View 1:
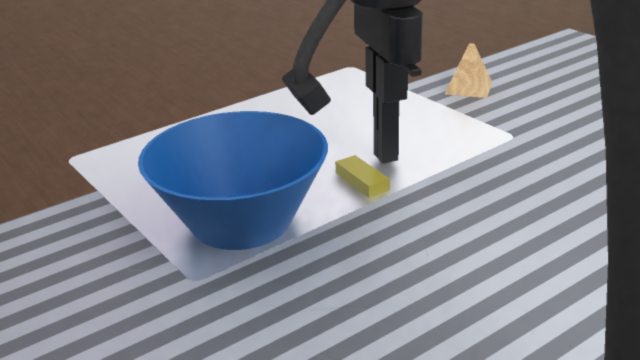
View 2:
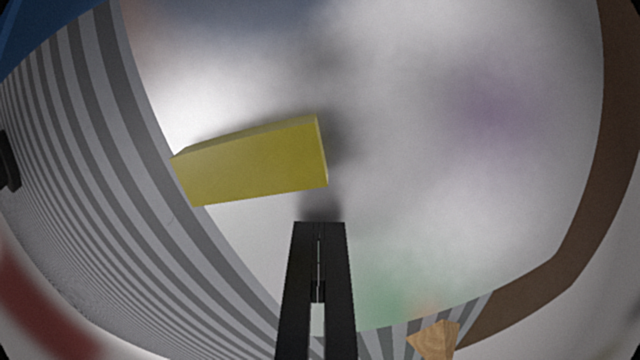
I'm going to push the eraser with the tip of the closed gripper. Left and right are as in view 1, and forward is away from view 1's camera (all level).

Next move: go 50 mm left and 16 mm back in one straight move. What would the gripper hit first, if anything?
The eraser
